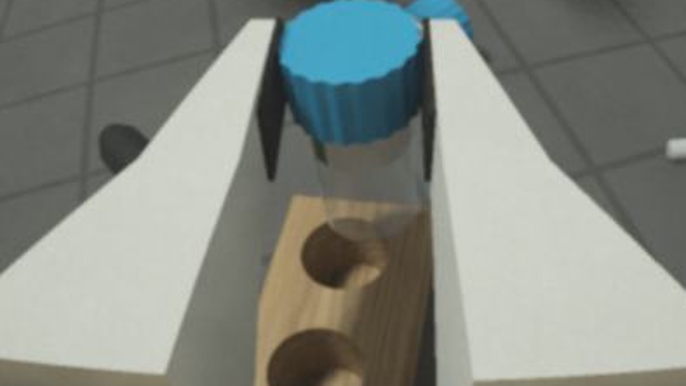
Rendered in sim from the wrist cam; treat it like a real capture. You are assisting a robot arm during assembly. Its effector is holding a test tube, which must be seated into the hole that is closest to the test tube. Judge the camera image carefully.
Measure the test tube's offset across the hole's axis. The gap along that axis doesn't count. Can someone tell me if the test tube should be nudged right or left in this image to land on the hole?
It should be nudged left.
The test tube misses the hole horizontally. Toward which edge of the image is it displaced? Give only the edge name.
right
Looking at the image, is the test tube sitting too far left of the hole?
No
